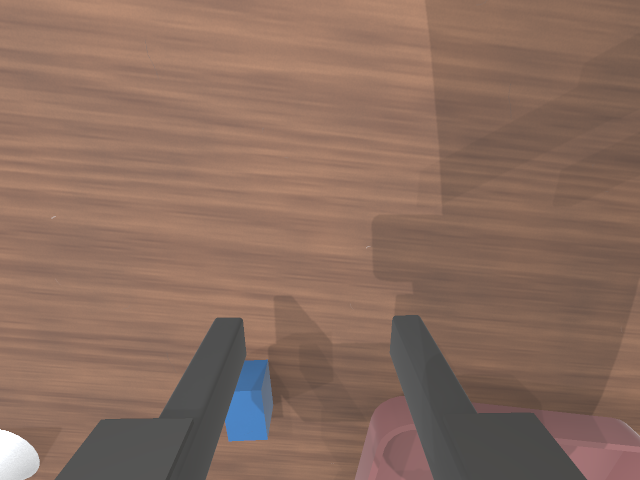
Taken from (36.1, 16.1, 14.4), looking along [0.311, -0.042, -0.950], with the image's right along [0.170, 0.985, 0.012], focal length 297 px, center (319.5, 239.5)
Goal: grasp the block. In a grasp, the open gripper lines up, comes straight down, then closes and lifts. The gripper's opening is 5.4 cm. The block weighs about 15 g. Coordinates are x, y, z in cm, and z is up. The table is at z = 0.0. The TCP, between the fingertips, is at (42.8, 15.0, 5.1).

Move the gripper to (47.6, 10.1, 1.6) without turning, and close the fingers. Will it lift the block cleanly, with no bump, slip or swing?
Yes

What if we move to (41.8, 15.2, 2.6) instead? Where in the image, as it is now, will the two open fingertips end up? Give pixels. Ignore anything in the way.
(256, 281) and (380, 279)

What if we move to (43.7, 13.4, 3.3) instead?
(224, 333) and (347, 332)

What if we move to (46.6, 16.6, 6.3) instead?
(306, 437) and (452, 434)

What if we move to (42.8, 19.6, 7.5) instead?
(383, 364) and (570, 361)

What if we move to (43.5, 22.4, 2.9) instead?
(426, 293) and (549, 291)

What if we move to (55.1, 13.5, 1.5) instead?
(285, 470) and (372, 468)

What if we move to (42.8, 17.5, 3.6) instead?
(313, 305) and (443, 303)
